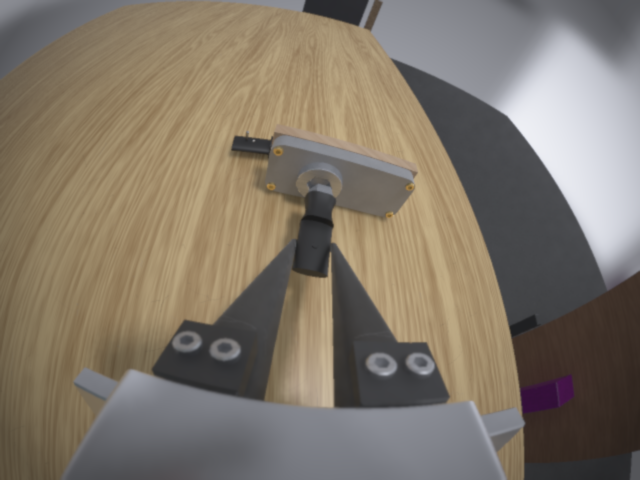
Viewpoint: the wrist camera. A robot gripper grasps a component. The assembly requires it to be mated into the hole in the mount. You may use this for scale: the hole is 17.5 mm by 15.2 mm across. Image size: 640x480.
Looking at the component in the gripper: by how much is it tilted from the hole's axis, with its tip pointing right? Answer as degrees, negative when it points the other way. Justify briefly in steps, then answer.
Tip at (321, 192)
50 mm back along its center line: (312, 257)
If it were straight, that would be at (315, 258)
The difference has a component of 3.4 px left
At about 1.83 px/mm, that's 3.4 / 1.83 = 1.9 mm
Its back end leans asin(1.9 / 50) = 2° that way, so its tip points right
Final answer: 2

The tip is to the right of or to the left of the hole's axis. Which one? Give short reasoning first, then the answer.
Tip at (321, 192), hole at (319, 186)
Gap along the axis ≈ 9.7 mm
Pushed straight in, it lands at (322, 182)
Its miss has a component of 2.7 px right
Scale that way ≈ 1.46 px/mm
Offset = 2.7 / 1.46 = 1.8 mm
Final answer: right

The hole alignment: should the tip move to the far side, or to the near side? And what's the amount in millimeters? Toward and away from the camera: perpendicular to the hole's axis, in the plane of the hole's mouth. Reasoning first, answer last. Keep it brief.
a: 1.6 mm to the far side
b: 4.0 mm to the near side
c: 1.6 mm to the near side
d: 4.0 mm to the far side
Tip at (321, 192), hole at (319, 186)
Gap along the axis ≈ 9.7 mm
Pushed straight in, it lands at (322, 182)
Its miss has a component of 4.2 px to the near side
Scale that way ≈ 1.04 px/mm
Offset = 4.2 / 1.04 = 4.0 mm
Final answer: d

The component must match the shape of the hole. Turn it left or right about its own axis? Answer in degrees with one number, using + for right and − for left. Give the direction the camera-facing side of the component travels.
0
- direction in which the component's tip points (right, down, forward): [0.11, -0.82, 0.57]
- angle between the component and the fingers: 35 degrees
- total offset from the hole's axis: 4.5 mm
